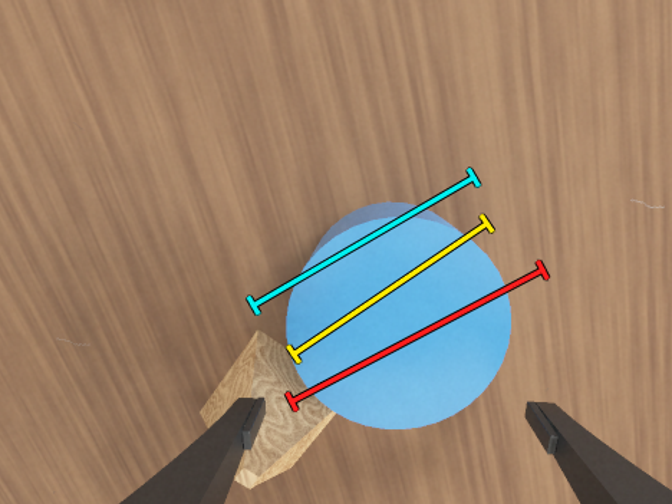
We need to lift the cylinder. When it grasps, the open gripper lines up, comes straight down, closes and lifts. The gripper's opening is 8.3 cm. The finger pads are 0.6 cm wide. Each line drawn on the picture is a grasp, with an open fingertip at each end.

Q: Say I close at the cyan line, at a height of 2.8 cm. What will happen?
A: It slips out as the fingers close.
